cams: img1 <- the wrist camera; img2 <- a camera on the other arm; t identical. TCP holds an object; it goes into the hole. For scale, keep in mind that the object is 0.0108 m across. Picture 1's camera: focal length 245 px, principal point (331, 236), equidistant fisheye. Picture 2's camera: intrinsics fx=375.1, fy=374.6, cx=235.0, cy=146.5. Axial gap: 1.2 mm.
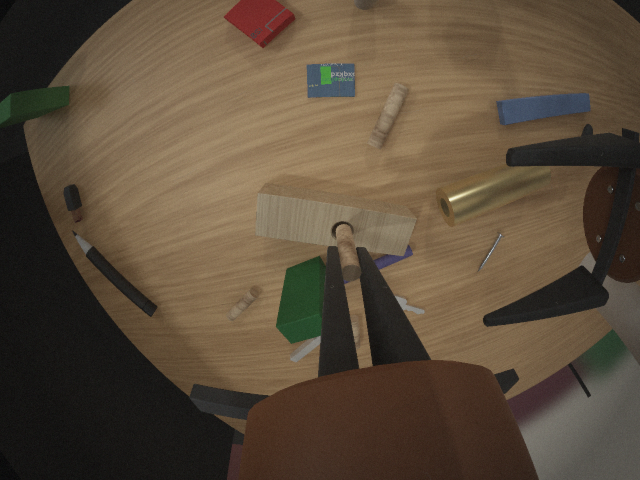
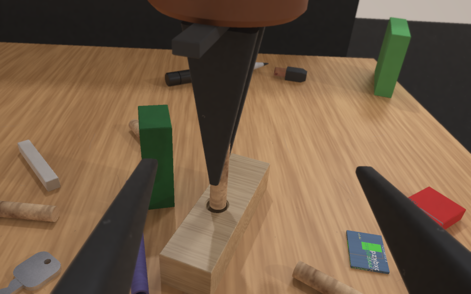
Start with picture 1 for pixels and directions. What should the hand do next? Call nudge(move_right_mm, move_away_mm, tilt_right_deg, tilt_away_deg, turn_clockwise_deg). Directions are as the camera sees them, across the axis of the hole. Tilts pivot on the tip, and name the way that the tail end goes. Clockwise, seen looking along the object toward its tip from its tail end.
nudge(-0.9, 0.6, 0, 0, 0)
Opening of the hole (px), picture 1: (342, 231)
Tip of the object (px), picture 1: (343, 231)
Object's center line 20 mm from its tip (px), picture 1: (346, 246)
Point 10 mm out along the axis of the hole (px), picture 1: (343, 238)
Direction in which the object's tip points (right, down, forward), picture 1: [-0.04, -0.47, 0.88]
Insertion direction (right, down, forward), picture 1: [-0.04, -0.47, 0.88]
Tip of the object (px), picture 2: (217, 204)
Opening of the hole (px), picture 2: (216, 204)
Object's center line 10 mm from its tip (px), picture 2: (218, 192)
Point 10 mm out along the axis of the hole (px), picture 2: (217, 192)
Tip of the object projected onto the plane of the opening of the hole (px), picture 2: (217, 205)
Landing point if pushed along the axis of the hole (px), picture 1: (343, 230)
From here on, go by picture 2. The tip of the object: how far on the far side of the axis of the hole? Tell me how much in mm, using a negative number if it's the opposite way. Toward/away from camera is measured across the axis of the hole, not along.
-0.9
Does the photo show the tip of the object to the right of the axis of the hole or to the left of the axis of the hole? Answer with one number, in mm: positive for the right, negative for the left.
0.5
